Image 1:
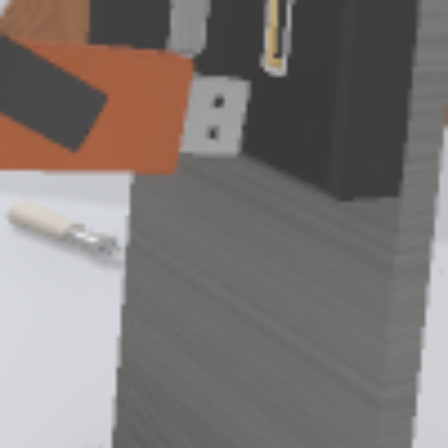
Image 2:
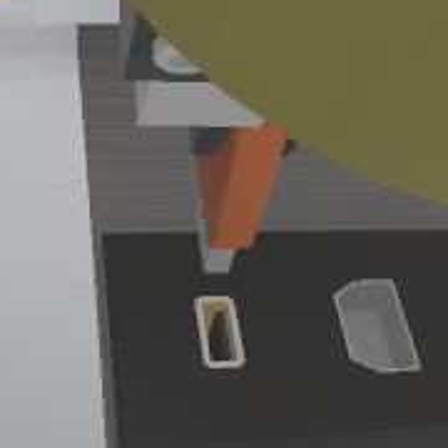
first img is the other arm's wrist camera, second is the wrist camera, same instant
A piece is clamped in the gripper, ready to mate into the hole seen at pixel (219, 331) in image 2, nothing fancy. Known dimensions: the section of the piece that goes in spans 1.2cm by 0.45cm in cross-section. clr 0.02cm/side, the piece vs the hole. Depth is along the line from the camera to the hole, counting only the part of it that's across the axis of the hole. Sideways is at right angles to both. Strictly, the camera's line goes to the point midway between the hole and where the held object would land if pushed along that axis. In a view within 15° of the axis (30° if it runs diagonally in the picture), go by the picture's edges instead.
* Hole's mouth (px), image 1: (277, 30)
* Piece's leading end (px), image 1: (237, 116)
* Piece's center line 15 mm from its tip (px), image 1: (158, 111)
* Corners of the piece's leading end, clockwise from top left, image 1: (236, 77), (251, 83), (238, 155), (224, 148)
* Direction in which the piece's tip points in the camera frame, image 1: [0.81, 0.10, 0.58]
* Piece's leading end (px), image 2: (212, 244)
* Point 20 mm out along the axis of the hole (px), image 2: (242, 259)
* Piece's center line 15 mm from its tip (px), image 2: (225, 192)
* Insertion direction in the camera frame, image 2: [0.00, 0.62, 0.78]
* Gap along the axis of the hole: 6.6 mm
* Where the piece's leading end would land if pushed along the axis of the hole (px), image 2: (206, 267)
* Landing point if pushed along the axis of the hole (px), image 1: (271, 114)
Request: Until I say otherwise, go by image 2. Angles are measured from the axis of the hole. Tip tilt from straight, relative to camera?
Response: 6° away from the camera.
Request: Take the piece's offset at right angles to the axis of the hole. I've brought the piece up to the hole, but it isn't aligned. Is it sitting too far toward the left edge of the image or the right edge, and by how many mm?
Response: The left edge, 5.5 mm
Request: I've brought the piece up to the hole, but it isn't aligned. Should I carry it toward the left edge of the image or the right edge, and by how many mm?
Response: The right edge, 5.5 mm
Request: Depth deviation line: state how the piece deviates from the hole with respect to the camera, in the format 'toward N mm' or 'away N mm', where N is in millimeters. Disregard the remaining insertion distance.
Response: away 12.9 mm
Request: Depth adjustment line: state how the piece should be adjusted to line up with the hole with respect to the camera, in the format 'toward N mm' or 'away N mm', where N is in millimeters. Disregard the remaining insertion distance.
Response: toward 12.9 mm
